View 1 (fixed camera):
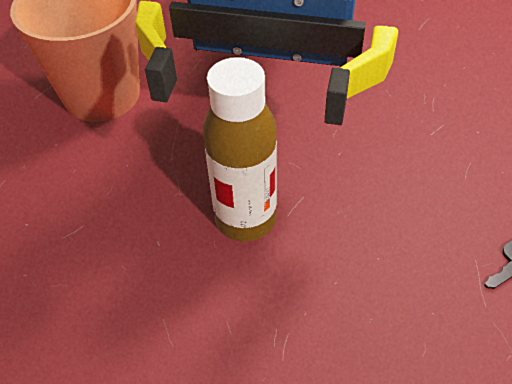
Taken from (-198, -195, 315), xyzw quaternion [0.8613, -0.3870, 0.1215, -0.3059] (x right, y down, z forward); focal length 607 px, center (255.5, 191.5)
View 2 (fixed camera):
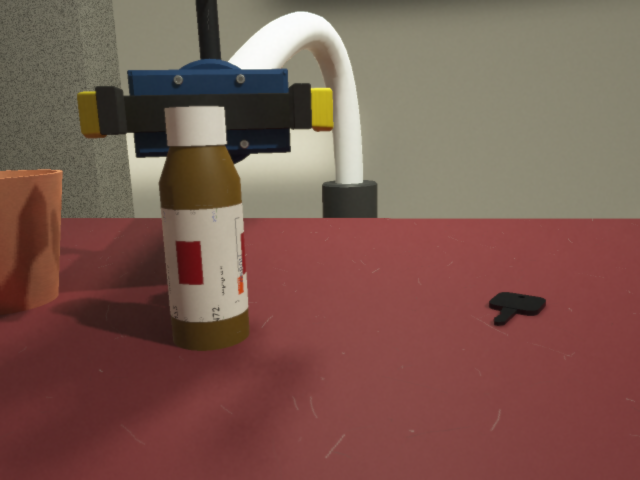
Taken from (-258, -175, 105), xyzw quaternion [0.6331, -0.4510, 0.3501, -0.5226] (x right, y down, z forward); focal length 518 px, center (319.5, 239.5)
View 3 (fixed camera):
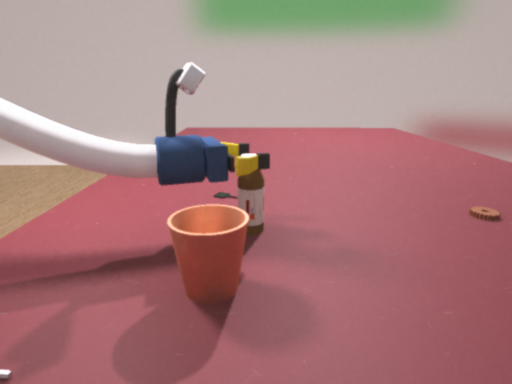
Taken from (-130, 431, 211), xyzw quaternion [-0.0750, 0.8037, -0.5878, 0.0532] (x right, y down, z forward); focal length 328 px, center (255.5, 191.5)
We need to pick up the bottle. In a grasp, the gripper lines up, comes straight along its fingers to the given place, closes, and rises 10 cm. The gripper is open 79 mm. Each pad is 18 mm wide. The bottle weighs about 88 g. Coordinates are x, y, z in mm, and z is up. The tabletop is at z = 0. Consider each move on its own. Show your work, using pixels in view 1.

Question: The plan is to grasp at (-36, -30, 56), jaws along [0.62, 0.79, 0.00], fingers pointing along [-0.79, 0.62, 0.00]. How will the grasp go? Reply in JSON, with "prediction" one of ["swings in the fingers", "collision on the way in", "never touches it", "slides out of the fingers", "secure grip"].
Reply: Open fingertips: (234, 110) and (255, 212)
Their height above the table: 56 mm
Way in: clear.
The fingers overlap it by 18 mm from their tips.
Width at the pads: 39 mm
Once gripped, the pads press on it about 5° from head-on.
Weight: about 88 g
Center of mass: (241, 162)
The pads can hold that.
Answer: {"prediction": "secure grip"}

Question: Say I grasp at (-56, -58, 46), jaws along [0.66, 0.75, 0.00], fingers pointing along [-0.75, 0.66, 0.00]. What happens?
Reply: Open fingertips: (250, 161) and (266, 277)
Their height above the table: 46 mm
Way in: a finger hits the bottle at (273, 168).
Answer: A finger hits the bottle on the way in.

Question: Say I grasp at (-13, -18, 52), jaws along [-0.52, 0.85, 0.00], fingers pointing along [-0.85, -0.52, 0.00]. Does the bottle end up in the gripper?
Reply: Open fingertips: (193, 123) and (322, 138)
Their height above the table: 52 mm
Way in: clear.
Between the pads: nothing. They close 7 mm short of it.
Answer: No

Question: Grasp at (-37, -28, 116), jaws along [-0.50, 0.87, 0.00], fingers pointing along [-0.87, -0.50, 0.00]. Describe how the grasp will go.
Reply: Open fingertips: (159, 67) and (315, 86)
Their height above the table: 116 mm
Way in: clear.
The fingers overlap it by 13 mm from their tips.
Width at the pads: 27 mm
Once gripped, the pads press on it about 5° from head-on.
Weight: about 88 g
Center of mass: (241, 162)
The pads can hold that.
Answer: It's held firmly, and lifts cleanly.

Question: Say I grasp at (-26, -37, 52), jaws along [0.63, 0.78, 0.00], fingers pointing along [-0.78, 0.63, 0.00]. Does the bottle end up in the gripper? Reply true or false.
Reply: Open fingertips: (256, 111) and (278, 212)
Their height above the table: 52 mm
Way in: clear.
The fingers overlap it by 5 mm from their tips.
They only catch its edge, so the first finger pushes it aside.
Answer: false
